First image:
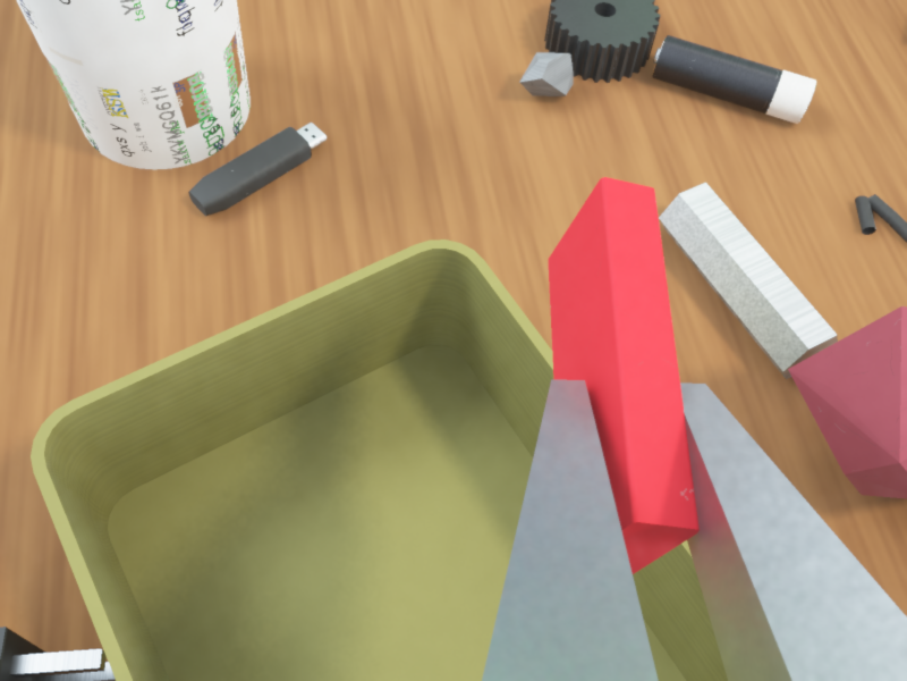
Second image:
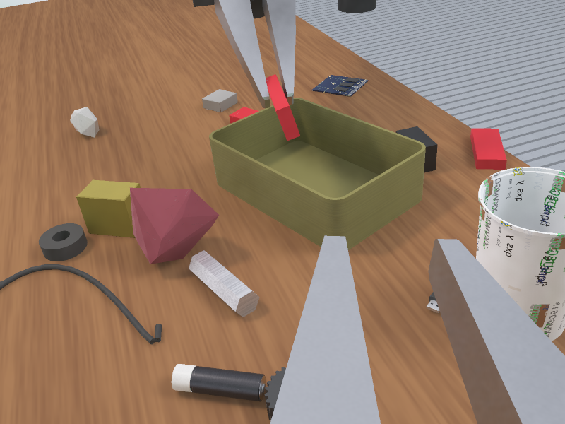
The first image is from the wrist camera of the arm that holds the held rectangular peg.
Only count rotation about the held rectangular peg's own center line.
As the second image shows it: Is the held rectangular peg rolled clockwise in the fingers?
no
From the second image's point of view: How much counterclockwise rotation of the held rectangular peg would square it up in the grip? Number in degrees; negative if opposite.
-15
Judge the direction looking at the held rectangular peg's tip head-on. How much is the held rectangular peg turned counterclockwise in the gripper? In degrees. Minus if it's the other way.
15
